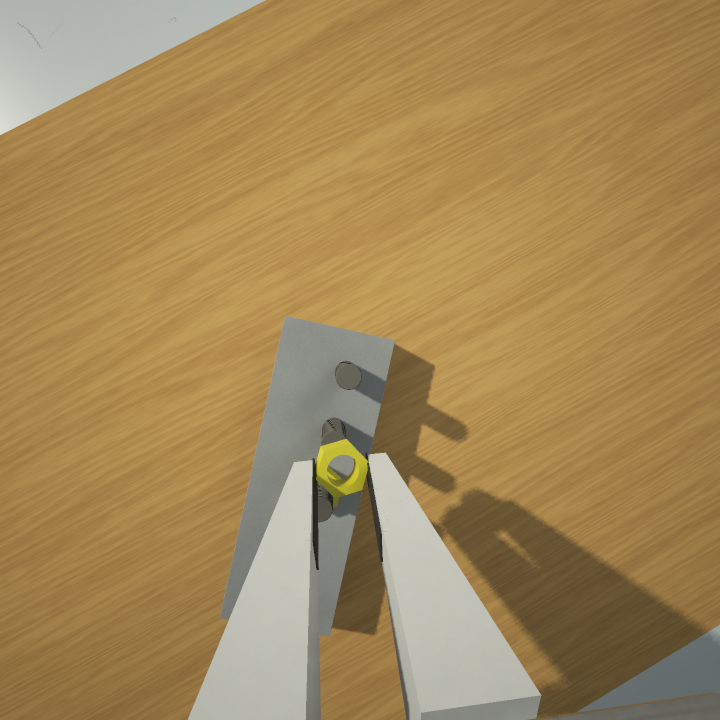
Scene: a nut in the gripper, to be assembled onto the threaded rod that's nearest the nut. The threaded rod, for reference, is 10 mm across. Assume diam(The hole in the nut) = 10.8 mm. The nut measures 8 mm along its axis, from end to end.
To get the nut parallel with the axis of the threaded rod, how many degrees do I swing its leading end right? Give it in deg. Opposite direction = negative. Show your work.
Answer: Leading end at [338, 464]
10 mm back along its center line: [343, 472]
If it were straight, that would be at [339, 472]
The difference has a component of 4.3 px right
At about 3.08 px/mm, that's 4.3 / 3.08 = 1.4 mm
Its tail end leans asin(1.4 / 10) = 8° that way, so its leading end points left
Answer: 8

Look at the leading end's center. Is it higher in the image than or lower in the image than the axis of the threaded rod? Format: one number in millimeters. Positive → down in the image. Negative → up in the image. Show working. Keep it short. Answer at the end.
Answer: Leading end at [338, 464], threaded rod at [334, 443]
Gap along the axis ≈ 9.2 mm
Pushed straight on, it lands at [338, 457]
Its miss has a component of 14.0 px down in the image
Scale that way ≈ 2.69 px/mm
Offset = 14.0 / 2.69 = 5.2 mm
Answer: 5.2

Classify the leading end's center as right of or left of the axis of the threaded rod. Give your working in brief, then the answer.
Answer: Leading end at [338, 464], threaded rod at [334, 443]
Gap along the axis ≈ 9.2 mm
Pushed straight on, it lands at [338, 457]
Its miss has a component of 4.2 px right
Scale that way ≈ 2.72 px/mm
Offset = 4.2 / 2.72 = 1.5 mm
Answer: Right
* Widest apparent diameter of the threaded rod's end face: 26 px
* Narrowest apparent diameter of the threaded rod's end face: 26 px
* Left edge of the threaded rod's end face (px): [321, 443]
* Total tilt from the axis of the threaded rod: 8°
